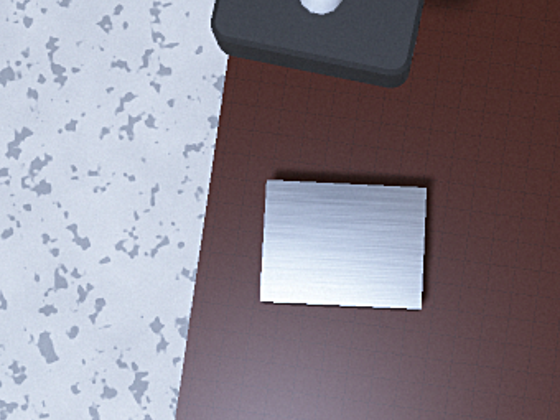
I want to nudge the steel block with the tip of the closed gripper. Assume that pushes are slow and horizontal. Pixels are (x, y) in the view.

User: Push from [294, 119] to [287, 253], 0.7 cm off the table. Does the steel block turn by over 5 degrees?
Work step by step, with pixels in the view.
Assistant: In the view, it goes mostly down.
The center of mass is at [343, 247].
The push's line passes left of the center of mass.
Pushing down, left of the center of mass, turns it counterclockwise.
Answer: Yes
